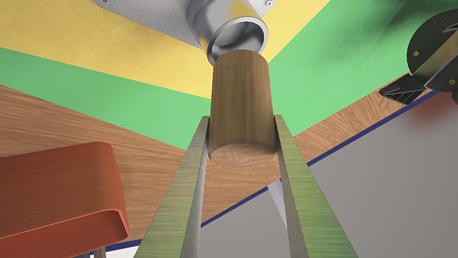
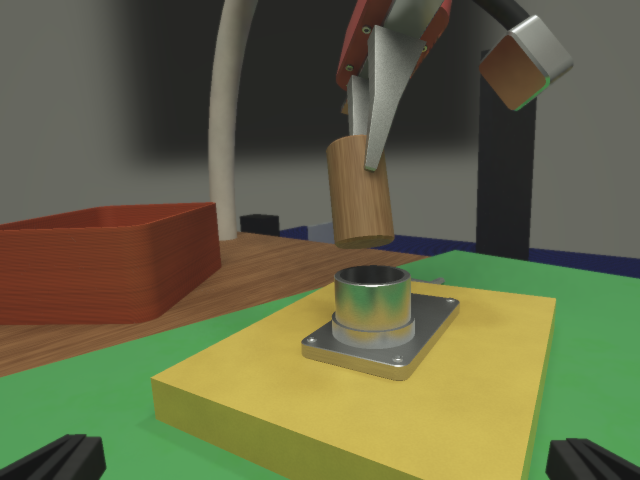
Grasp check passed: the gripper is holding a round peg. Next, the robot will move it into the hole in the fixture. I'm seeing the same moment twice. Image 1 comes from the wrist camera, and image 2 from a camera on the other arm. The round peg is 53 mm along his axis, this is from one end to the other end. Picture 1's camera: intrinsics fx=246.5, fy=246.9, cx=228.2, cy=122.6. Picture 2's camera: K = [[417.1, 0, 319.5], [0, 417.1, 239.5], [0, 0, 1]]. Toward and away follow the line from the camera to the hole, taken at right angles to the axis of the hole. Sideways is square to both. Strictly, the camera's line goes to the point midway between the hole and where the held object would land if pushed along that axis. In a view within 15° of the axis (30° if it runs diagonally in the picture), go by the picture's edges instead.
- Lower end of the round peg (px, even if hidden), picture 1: [240, 69]
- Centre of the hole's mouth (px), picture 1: [238, 46]
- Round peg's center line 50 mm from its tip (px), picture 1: [242, 151]
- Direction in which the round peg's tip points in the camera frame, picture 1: [0.01, -0.85, 0.53]
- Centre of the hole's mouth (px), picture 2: [371, 274]
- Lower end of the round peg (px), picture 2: [364, 244]
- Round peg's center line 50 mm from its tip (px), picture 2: [355, 152]
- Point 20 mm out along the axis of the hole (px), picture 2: [371, 235]
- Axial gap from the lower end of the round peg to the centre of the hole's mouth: 15.0 mm
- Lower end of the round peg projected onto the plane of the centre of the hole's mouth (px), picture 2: [365, 272]
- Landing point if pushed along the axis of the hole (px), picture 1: [231, 51]
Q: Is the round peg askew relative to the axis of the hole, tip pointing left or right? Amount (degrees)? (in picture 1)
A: Right, 19°
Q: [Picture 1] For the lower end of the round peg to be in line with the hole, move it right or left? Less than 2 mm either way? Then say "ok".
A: Right
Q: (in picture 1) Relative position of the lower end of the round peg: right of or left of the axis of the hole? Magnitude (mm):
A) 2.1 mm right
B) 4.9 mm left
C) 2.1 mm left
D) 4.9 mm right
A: B
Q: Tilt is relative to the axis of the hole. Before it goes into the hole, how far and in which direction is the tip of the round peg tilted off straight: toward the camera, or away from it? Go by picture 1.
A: 10° away from the camera
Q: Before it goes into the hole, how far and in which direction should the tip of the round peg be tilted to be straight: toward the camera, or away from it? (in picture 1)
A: 10° toward the camera
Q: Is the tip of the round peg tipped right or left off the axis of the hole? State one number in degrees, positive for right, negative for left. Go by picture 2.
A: 5
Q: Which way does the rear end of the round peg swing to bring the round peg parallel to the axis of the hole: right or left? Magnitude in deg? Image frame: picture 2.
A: Right, 5°
